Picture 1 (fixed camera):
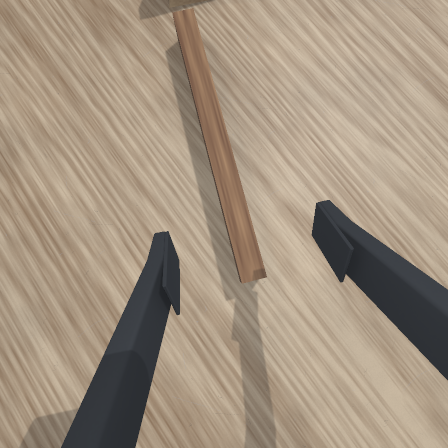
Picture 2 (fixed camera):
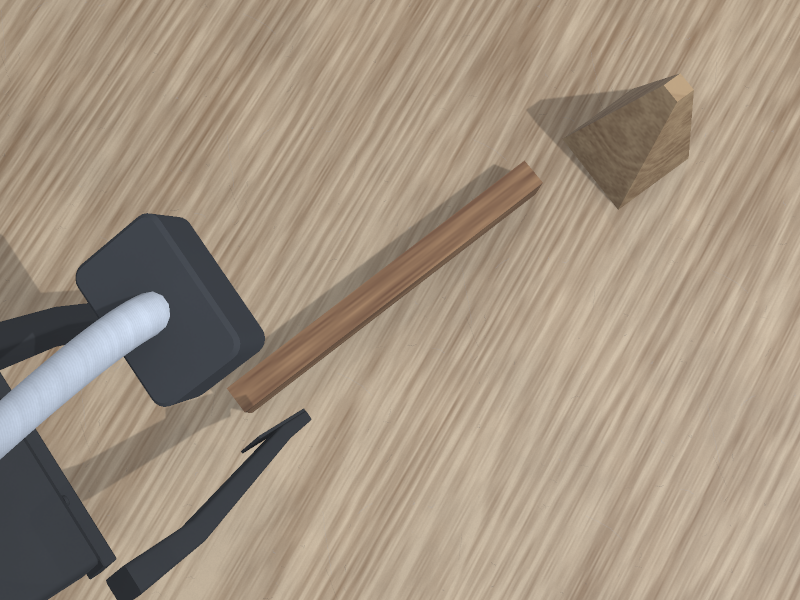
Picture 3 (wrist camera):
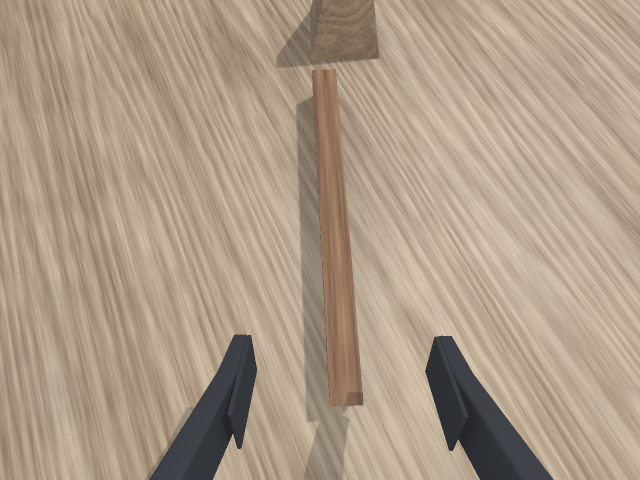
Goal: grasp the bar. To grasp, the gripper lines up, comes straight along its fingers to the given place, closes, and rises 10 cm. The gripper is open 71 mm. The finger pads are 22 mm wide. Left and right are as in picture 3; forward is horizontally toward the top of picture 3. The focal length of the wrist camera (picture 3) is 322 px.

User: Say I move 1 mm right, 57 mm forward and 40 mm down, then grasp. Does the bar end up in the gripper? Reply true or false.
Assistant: false

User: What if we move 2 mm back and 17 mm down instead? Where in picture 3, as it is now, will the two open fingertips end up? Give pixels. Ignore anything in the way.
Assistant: [261, 355] and [417, 356]

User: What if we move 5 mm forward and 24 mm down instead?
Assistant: [265, 339] and [412, 340]

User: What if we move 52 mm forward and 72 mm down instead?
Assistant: [281, 266] and [387, 267]

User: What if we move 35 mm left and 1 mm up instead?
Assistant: [167, 352] and [342, 354]

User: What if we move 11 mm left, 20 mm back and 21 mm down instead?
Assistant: [237, 399] and [394, 400]

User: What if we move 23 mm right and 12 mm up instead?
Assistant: [310, 353] and [503, 355]

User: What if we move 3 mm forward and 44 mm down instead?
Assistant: [271, 345] and [403, 346]

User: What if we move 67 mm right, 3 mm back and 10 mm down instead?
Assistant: [412, 360] and [577, 361]
